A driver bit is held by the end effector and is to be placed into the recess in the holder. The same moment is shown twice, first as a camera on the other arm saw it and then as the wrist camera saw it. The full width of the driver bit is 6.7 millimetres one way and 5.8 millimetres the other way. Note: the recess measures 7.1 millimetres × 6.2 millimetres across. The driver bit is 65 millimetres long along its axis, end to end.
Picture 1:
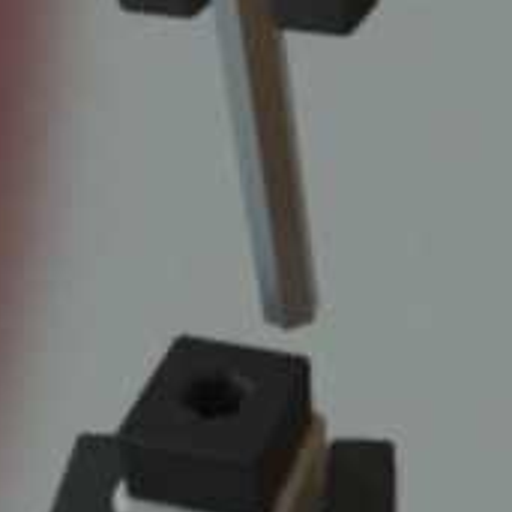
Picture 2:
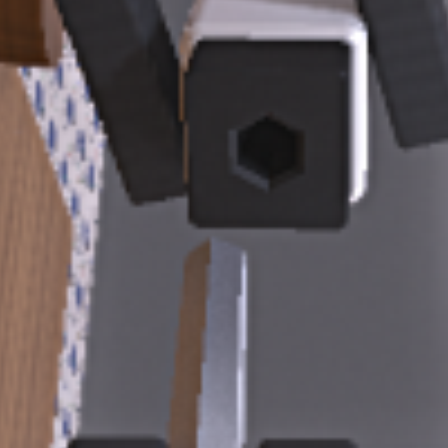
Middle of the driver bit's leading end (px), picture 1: [291, 315]
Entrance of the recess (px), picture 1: [216, 393]
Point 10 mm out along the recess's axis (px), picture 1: [208, 321]
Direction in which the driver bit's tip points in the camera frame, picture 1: [0.07, 0.82, 0.57]
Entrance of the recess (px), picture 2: [267, 151]
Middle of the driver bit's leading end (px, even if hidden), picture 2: [216, 264]
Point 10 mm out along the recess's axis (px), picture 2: [259, 192]
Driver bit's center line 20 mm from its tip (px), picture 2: [210, 363]
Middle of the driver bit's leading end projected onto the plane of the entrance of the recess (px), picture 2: [219, 251]
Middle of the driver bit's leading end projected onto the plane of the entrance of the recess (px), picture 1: [293, 336]
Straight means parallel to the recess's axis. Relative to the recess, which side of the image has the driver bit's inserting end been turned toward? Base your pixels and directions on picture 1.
Right
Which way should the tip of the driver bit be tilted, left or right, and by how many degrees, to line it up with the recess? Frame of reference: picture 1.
Left, 4 degrees
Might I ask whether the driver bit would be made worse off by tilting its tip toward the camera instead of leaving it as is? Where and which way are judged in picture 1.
Yes
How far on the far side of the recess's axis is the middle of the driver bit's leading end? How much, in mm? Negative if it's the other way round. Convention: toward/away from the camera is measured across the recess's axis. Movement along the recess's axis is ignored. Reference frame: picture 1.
+8.5
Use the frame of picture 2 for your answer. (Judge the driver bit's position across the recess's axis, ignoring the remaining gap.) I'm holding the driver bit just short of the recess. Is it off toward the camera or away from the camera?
It's off away from the camera.
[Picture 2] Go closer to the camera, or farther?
Closer.
